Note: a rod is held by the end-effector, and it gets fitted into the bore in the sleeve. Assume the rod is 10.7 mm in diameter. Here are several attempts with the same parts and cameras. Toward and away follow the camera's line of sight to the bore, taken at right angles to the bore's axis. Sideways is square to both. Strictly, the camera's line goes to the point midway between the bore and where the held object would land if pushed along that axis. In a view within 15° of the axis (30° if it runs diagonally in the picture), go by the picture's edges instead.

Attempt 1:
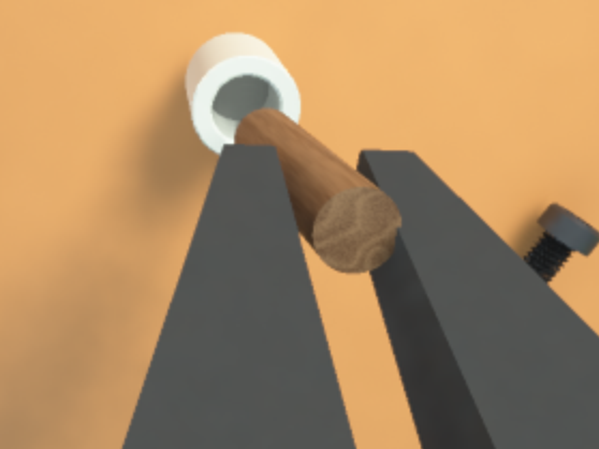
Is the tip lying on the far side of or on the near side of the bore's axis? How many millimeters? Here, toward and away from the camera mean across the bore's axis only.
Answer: 1.8 mm to the far side
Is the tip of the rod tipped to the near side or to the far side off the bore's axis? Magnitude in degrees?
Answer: 0°
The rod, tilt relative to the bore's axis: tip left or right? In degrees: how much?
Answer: 7° left
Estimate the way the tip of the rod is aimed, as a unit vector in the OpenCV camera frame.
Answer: [-0.12, -0.27, 0.95]

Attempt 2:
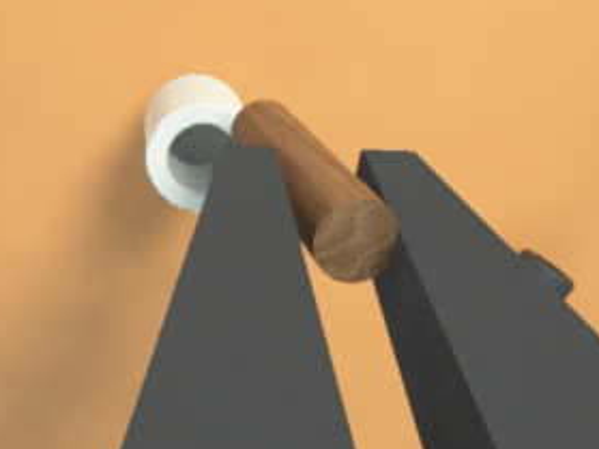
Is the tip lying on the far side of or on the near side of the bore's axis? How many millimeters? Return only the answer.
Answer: 3.5 mm to the near side
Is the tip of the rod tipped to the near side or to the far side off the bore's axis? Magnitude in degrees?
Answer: 3° to the near side
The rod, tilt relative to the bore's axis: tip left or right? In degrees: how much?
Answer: 6° left
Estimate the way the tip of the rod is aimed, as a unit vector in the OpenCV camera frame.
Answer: [-0.14, -0.33, 0.93]

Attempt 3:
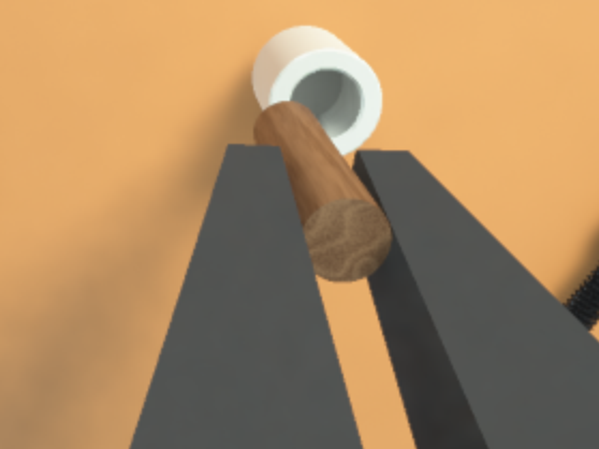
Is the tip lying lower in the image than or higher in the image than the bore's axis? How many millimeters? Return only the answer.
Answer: 2.6 mm lower
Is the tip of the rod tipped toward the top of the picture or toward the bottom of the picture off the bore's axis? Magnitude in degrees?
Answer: 0°
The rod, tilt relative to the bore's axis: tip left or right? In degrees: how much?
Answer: 0°
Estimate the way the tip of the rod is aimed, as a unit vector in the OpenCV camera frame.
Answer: [-0.02, -0.33, 0.94]

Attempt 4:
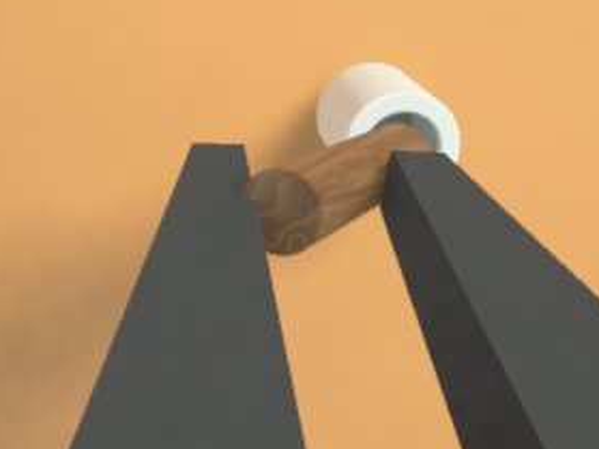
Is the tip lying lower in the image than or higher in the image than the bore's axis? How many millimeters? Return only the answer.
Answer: 0.1 mm higher
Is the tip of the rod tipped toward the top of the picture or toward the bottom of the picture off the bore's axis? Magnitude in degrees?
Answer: 6° down
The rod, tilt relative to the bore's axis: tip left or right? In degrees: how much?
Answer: 33° right
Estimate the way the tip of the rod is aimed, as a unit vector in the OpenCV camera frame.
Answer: [0.52, -0.17, 0.84]

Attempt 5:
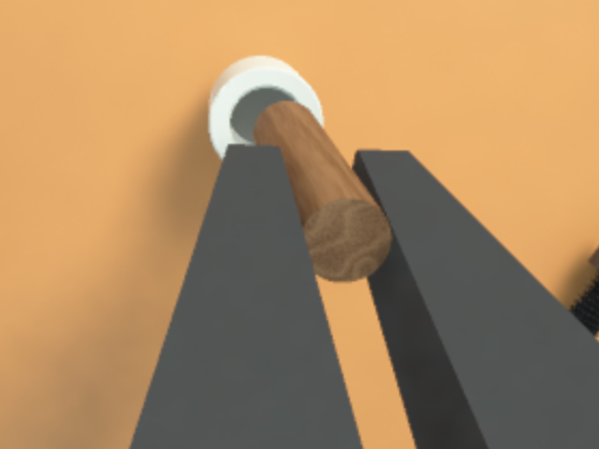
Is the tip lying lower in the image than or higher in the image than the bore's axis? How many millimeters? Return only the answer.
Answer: 0.2 mm lower
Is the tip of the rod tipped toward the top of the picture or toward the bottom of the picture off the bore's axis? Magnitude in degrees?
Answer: 7° up
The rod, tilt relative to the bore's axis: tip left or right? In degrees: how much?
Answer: 4° left
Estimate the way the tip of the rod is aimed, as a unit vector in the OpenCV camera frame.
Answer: [-0.02, -0.33, 0.94]

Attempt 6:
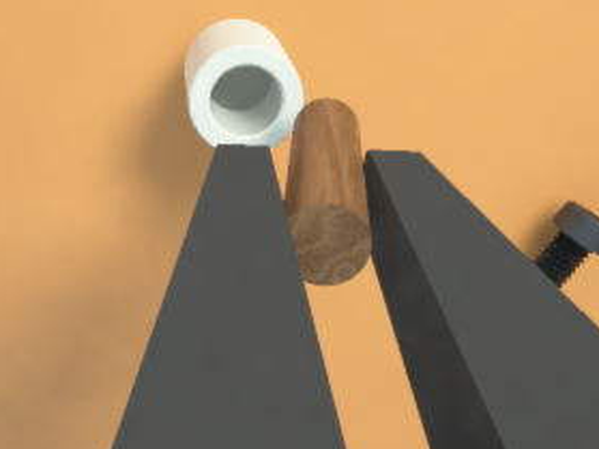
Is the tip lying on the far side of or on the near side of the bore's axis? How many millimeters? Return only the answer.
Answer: 7.9 mm to the far side
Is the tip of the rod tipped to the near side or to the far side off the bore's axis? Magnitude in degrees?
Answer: 4° to the far side
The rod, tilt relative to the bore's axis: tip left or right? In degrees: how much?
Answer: 9° right
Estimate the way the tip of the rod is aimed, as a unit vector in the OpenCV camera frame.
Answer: [0.17, -0.35, 0.92]

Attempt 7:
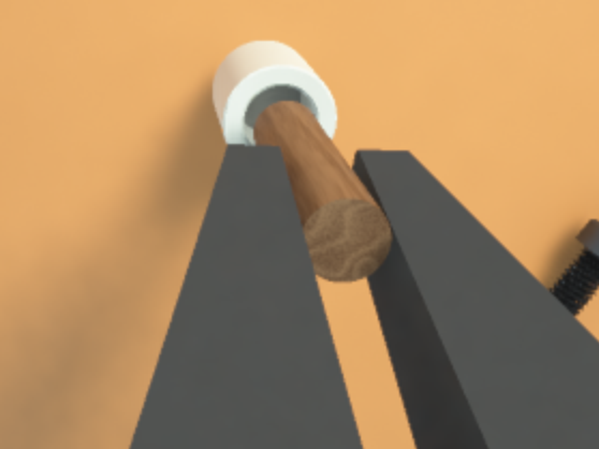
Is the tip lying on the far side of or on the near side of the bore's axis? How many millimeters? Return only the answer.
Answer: 0.0 mm
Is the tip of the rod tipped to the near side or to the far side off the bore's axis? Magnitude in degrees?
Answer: 0°
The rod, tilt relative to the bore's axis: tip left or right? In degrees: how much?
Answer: 0°
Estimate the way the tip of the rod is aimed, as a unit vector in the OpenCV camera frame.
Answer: [-0.02, -0.33, 0.94]
